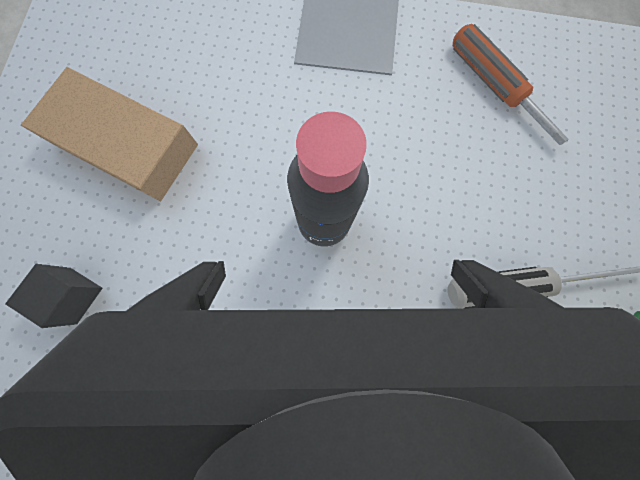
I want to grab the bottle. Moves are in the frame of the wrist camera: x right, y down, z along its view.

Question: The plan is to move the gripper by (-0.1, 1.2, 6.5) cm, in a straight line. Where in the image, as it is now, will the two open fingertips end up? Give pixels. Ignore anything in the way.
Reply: (254, 277) and (408, 276)

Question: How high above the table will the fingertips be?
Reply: 2.6 cm

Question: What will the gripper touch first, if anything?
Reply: Nothing

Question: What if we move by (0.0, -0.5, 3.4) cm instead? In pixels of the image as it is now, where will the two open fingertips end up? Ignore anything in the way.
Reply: (243, 254) and (425, 253)

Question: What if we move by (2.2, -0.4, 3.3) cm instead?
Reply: (282, 256) and (465, 255)
